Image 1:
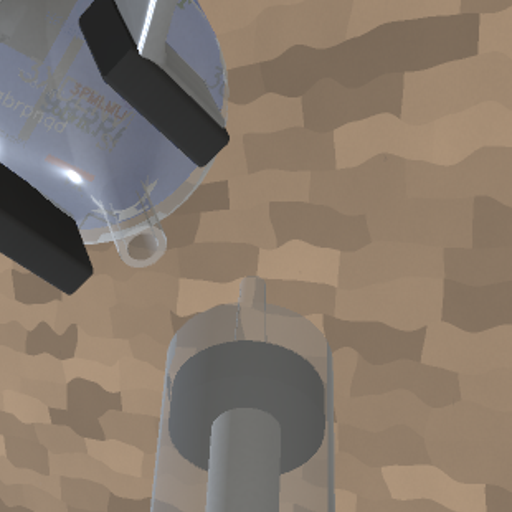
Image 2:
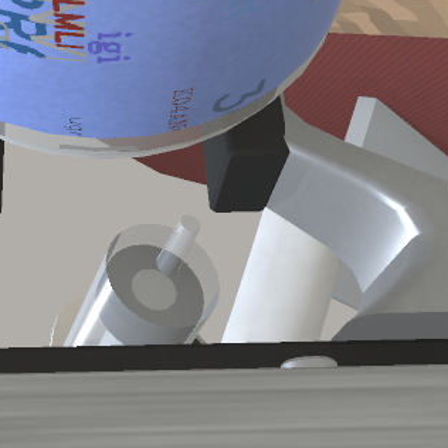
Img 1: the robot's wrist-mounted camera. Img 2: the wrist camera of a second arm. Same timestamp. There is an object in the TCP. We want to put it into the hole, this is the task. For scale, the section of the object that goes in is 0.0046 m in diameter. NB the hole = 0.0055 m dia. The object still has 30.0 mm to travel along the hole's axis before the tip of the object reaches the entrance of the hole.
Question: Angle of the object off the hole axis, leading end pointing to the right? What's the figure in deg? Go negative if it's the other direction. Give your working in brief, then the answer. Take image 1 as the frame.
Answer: Leading end at [253, 285]
30 mm back along its center line: [245, 445]
If it were straight, that would be at [323, 439]
The difference has a component of 74.5 px to the left
At about 7.73 px/mm, that's 74.5 / 7.73 = 9.6 mm
Its rear end leans asin(9.6 / 30) = 19° that way, so its leading end points to the right
Final answer: 19
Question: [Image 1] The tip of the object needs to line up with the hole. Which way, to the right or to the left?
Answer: left
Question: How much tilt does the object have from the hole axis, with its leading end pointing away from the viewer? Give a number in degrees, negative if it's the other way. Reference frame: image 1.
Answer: 7
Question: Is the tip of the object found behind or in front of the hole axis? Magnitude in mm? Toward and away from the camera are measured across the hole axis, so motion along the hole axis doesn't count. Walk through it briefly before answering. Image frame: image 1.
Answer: Image 1: leading end at [253, 285], hole at [142, 247]
Image 2: leading end at [190, 223], hole at [98, 113]
Let g be the gap along the axis, d the offset away from image 1's camera, and s the offset to the right in image 1
s ≈ 13.6 mm
In image 1 it looks 10.7 mm out along the axis: 0.66 g + 0.75 d - 0.04 s = 10.7
In image 2 it looks 19.3 mm out along the axis: 0.52 g - 0.78 d - 0.36 s = 19.3
Solving: g = 29.7 mm, d = -11.2 mm
Final answer: 11.2 mm in front
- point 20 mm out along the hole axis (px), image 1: [173, 326]
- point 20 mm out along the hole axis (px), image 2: [96, 173]
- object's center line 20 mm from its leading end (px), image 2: [156, 284]
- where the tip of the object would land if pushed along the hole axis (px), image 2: [211, 141]
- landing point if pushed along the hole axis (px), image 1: [195, 160]
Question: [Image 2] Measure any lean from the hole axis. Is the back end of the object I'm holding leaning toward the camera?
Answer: Yes.
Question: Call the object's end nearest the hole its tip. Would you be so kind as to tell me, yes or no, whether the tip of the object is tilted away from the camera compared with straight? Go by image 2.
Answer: Yes
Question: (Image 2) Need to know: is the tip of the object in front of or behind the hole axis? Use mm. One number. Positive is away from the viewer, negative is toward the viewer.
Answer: -2.1
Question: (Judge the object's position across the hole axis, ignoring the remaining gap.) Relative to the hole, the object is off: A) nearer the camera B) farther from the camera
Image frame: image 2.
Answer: A
